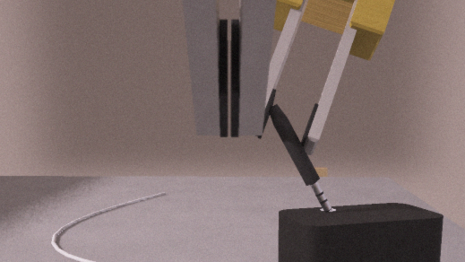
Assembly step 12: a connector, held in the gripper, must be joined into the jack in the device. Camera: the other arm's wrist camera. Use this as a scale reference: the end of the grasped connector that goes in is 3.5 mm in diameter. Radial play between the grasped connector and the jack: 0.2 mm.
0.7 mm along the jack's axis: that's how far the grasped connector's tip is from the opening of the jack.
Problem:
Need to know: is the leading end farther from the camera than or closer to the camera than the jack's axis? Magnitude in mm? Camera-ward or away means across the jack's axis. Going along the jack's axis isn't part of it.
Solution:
Unclear from this view: somewhere between 8.0 mm closer and 2.0 mm farther. I'd look again from closer, or from another side.
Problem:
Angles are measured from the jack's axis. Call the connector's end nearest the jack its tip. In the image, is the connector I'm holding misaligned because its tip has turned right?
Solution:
Yes
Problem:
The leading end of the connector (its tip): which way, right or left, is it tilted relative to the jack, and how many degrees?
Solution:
Right, 29°
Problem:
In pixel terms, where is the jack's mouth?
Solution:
(328, 209)
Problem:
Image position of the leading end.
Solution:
(328, 210)
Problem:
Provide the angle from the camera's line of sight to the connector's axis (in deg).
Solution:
78°
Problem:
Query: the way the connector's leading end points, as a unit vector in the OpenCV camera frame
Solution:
[0.49, 0.86, 0.15]
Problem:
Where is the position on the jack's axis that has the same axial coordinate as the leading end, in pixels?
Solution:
(328, 208)
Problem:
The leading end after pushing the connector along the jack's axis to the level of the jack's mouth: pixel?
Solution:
(328, 212)
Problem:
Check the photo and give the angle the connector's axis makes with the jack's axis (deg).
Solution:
29°
